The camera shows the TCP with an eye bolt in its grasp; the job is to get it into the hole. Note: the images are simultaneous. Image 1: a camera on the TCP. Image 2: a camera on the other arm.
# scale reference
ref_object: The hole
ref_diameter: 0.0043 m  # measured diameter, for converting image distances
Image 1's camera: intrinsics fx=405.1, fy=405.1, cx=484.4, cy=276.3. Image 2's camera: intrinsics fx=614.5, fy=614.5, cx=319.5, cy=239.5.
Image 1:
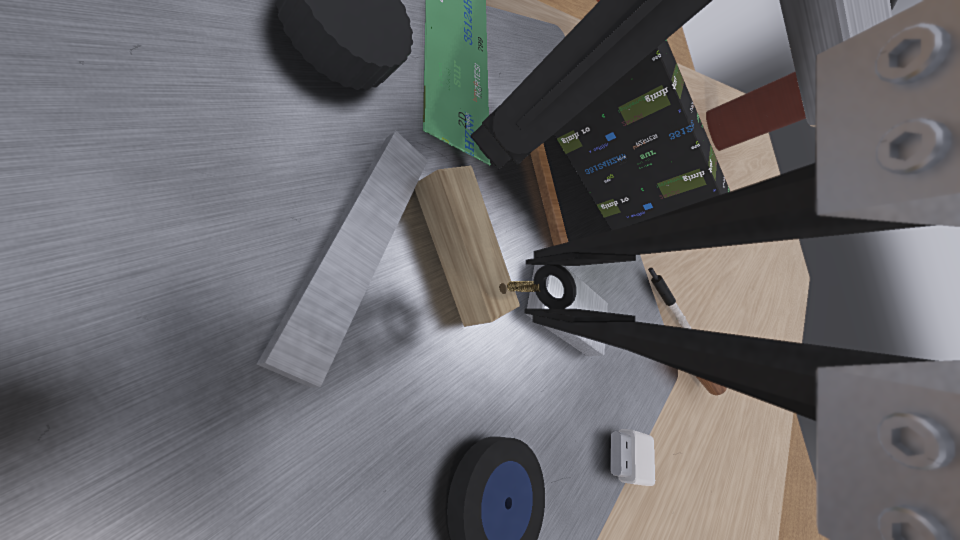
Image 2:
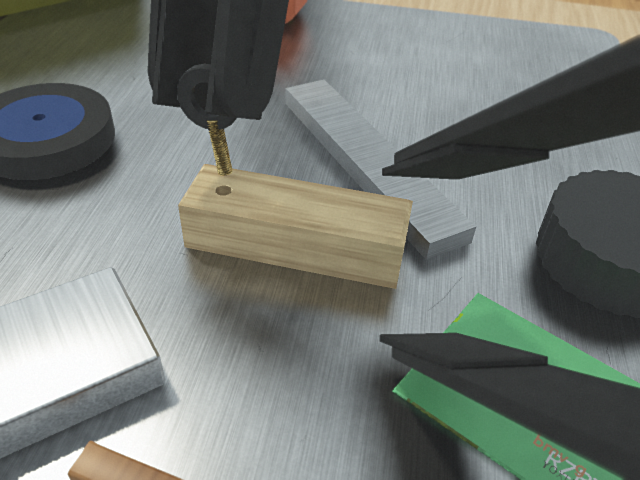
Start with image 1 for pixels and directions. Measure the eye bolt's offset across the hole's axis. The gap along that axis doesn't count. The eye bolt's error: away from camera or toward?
Toward the camera.
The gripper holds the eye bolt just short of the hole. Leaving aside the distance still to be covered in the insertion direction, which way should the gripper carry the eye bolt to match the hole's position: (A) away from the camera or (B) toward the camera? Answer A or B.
A
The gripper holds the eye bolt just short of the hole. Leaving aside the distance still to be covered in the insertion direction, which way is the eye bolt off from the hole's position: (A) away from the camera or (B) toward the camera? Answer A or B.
B
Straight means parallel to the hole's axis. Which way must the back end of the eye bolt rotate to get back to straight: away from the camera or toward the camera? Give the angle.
Away from the camera, 5°
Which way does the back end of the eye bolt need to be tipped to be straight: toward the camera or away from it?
The back end needs to be tipped away from the camera.
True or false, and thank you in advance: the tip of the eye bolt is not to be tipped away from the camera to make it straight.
True
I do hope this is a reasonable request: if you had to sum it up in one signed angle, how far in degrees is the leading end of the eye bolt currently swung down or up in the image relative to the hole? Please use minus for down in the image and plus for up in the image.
+10°
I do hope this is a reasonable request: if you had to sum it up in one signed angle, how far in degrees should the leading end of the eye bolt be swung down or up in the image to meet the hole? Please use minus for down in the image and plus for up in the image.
-10°
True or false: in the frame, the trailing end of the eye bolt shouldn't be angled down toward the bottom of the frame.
True
